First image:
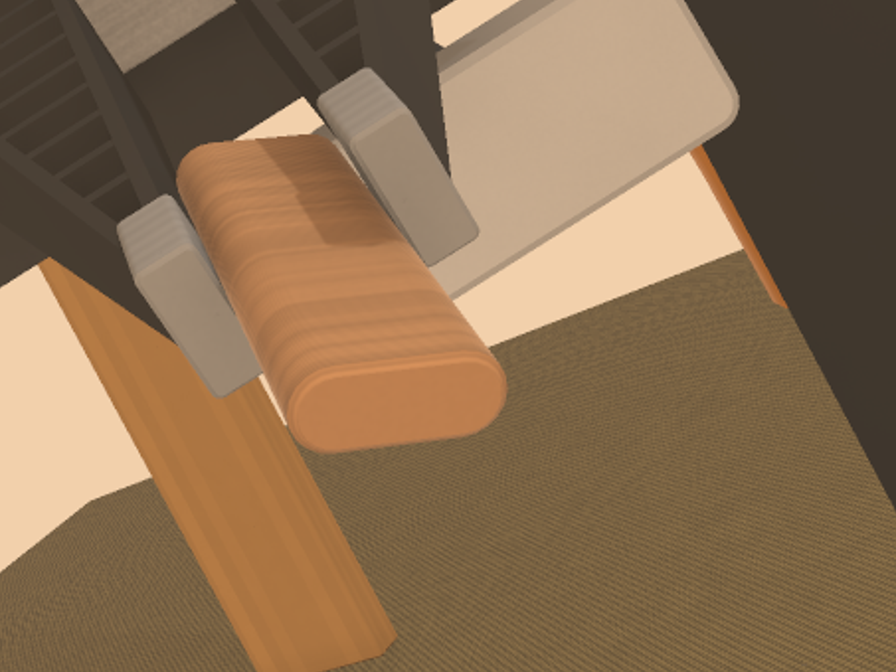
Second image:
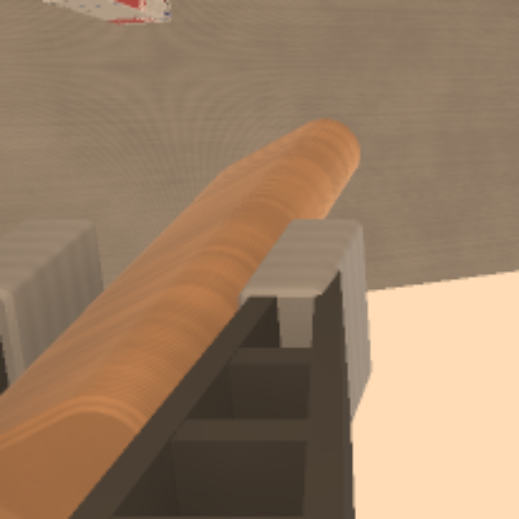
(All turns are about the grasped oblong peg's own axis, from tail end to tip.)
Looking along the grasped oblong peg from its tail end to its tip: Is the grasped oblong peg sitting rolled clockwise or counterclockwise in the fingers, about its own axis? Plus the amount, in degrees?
Counterclockwise, 29 degrees
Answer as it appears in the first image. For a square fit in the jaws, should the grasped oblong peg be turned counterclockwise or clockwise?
Counterclockwise
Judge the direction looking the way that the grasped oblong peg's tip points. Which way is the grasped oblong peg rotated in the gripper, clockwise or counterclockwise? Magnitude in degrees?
Counterclockwise, 29 degrees
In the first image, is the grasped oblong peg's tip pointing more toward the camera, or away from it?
Toward
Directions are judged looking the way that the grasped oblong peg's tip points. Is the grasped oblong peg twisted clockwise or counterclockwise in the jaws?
Counterclockwise
